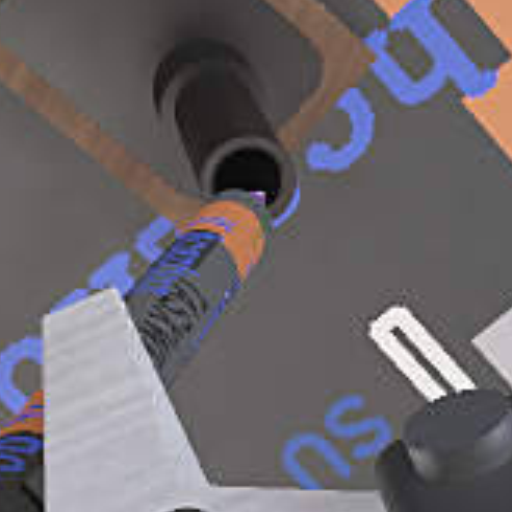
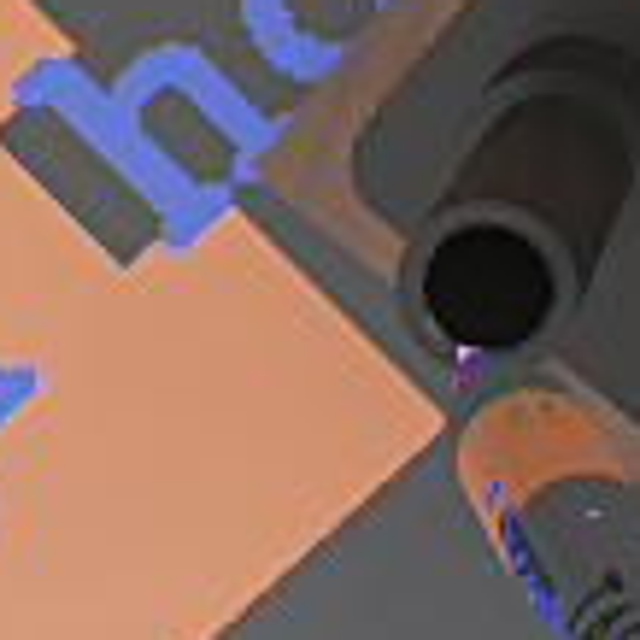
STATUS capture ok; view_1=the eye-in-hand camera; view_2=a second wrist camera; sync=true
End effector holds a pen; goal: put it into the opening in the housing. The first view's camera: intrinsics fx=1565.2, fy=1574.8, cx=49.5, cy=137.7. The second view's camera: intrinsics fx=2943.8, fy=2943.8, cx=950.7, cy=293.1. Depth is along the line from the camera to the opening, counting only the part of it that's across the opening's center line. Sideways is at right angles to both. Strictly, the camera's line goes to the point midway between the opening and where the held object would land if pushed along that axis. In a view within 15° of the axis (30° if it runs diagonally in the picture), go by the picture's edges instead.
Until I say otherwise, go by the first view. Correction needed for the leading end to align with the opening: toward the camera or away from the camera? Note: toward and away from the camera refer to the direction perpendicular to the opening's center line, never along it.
Away
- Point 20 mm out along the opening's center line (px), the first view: (273,234)
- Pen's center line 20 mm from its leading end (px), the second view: (530,460)
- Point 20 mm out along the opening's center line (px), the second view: (437,377)
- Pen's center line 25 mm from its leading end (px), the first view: (215,251)
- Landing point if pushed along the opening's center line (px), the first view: (249,171)
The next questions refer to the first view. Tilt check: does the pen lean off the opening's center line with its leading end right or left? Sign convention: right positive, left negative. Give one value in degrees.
15
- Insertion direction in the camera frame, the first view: [-0.01, -0.25, 0.97]
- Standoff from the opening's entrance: 9.6 mm
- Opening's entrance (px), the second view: (486,291)
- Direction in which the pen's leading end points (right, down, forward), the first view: [0.31, -0.20, 0.93]
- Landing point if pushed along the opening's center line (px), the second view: (487,311)
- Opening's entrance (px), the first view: (248,182)
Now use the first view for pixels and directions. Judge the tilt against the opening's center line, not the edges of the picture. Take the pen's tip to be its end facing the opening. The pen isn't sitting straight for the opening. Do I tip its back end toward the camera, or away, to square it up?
Away
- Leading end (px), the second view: (465,352)
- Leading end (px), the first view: (260,194)
